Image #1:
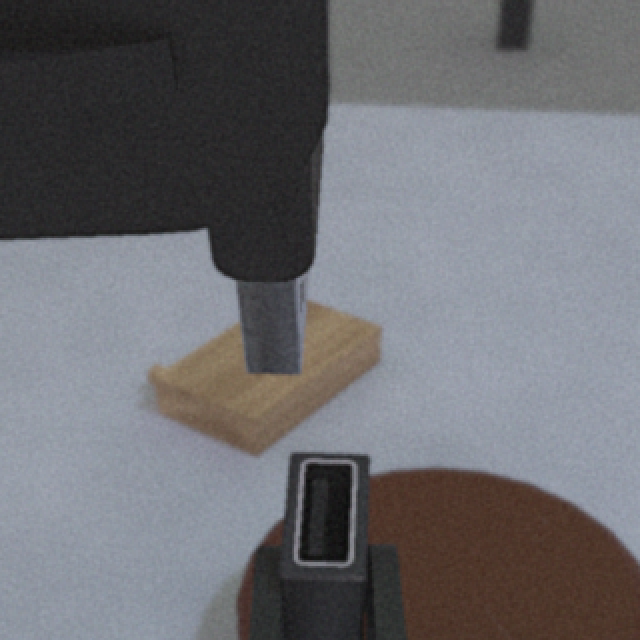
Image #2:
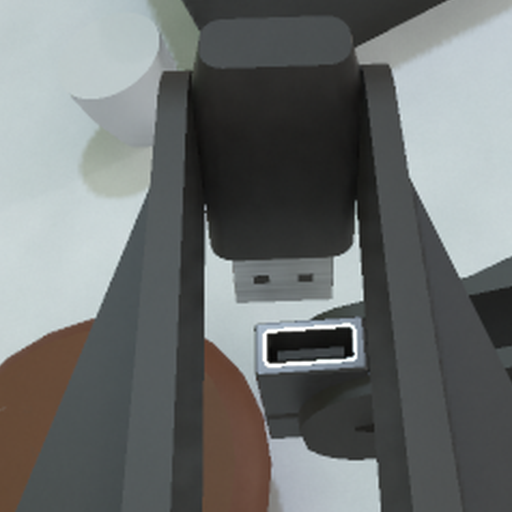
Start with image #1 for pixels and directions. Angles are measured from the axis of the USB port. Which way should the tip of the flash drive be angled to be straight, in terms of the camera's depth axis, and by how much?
Toward the camera, 4°

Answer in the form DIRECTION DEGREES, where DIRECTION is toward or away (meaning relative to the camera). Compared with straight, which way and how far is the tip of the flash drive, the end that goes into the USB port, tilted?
away 4

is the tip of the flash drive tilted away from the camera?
yes

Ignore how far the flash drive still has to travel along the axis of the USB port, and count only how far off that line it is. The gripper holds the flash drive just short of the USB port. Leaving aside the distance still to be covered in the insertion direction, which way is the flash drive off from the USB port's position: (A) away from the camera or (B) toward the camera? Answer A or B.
A

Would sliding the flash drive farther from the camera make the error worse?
Yes

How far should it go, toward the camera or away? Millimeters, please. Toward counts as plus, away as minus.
+2 mm

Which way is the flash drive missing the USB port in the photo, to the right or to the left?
It's missing it to the left.

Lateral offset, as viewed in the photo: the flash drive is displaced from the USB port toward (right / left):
Left
